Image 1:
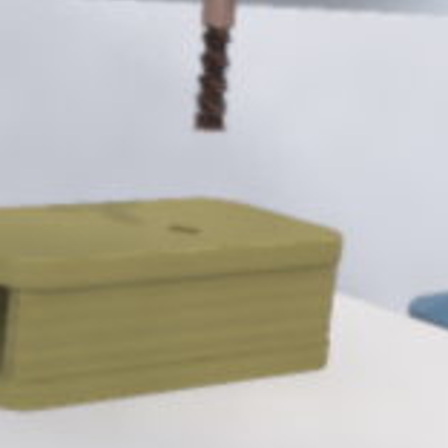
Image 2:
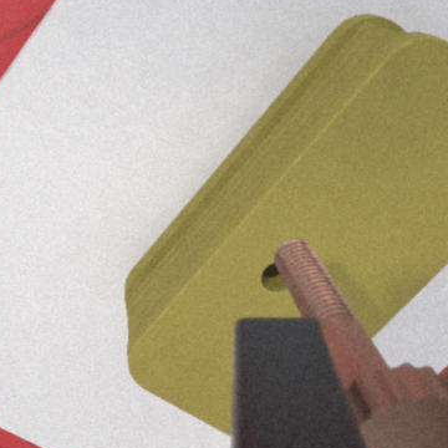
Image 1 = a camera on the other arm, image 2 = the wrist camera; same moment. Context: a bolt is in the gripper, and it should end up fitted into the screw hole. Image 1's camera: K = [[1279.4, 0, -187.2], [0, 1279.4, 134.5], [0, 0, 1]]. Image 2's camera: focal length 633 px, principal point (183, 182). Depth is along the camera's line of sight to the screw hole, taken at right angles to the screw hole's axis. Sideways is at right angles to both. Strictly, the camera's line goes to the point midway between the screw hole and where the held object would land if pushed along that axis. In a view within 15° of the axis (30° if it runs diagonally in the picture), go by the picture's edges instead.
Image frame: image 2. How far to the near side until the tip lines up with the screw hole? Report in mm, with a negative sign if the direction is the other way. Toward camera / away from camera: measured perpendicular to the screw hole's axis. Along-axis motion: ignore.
-17.3
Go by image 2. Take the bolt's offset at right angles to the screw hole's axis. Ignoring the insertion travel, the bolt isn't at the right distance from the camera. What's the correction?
Move it farther from the camera.
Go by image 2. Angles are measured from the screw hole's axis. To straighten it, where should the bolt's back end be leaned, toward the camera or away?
It should be leaned toward the camera.
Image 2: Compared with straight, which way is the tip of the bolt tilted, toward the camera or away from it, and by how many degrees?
Toward the camera, 2.7°
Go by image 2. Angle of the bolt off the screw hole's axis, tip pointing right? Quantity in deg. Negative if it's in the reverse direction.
-0.8
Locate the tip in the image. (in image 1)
(208, 130)
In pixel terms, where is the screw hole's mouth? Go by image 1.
(184, 229)
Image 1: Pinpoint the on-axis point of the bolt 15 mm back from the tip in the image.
(215, 46)
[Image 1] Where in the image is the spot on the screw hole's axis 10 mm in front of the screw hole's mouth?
(189, 179)
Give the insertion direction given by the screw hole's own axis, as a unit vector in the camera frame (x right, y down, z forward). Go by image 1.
[-0.06, 0.99, 0.16]
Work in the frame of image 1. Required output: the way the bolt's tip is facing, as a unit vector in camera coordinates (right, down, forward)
[-0.05, 0.99, 0.11]
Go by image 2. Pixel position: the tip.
(293, 255)
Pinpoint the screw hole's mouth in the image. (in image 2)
(278, 276)
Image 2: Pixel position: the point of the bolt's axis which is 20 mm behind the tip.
(345, 345)
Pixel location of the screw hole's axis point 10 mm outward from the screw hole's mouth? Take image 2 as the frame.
(292, 307)
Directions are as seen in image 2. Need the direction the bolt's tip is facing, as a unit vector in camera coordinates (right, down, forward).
[-0.14, -0.42, 0.90]
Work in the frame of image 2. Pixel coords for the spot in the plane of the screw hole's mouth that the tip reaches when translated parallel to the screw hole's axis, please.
(259, 193)
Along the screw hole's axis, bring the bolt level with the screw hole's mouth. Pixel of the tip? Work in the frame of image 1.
(195, 250)
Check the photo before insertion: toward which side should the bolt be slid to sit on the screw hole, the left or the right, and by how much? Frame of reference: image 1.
The left, 2.4 mm
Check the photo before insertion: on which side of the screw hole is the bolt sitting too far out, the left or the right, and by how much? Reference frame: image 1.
The right, 2.4 mm
